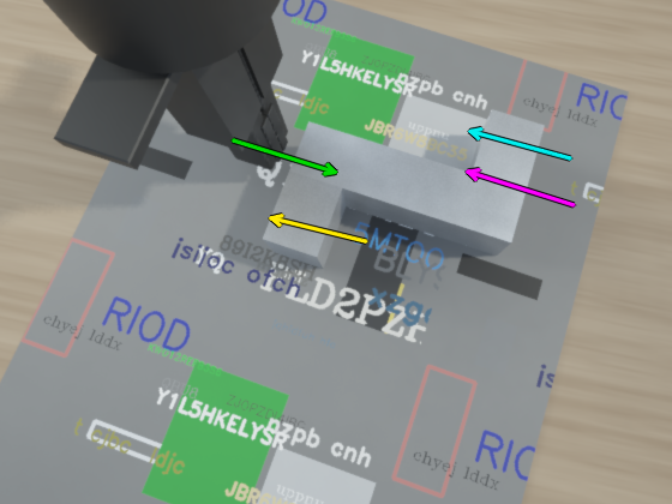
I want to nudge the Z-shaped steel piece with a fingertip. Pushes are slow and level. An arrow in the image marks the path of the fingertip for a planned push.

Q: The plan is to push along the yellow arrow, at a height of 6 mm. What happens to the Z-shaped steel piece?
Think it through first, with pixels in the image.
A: The push goes from [365, 241] to [271, 218].
In the image, it goes mostly left.
The center of mass is at [405, 190]. Projected to the push's height, it's at [404, 196].
The push's line passes below the center of mass.
Pushing left, below the center of mass, turns it clockwise.
Answer: It slides, and turns clockwise by about 15° (seen from above).
